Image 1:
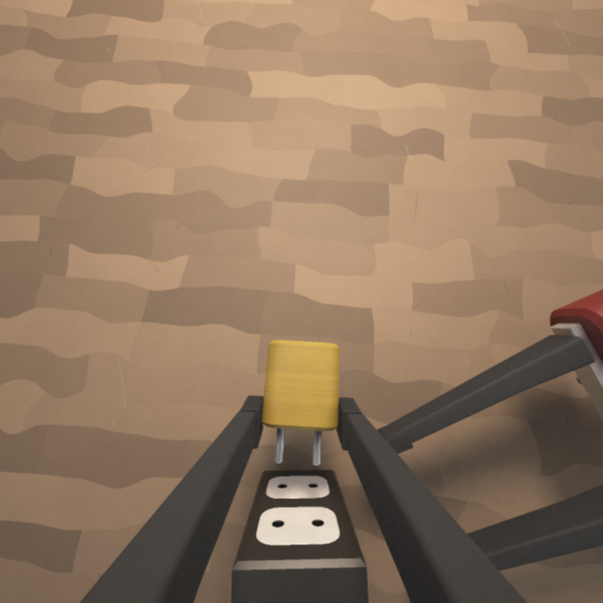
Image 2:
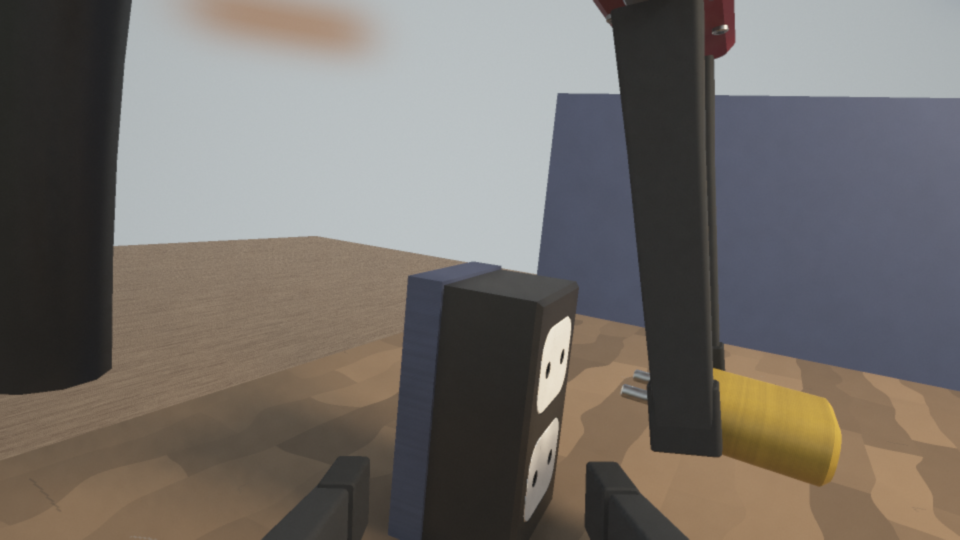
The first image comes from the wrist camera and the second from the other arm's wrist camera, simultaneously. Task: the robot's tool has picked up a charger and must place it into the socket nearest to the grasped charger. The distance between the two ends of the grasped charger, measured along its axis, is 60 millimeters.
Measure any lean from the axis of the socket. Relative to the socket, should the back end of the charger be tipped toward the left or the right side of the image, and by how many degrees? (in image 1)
Toward the left side, 4 degrees

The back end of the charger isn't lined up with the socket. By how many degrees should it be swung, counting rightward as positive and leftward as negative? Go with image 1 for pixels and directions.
-4°

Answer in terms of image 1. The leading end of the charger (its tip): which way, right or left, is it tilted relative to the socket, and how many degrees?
Left, 4°

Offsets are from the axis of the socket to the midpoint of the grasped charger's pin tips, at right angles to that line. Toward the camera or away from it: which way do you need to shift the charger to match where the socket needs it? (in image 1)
Toward

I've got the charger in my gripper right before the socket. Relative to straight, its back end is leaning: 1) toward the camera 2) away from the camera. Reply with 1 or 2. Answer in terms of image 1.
2
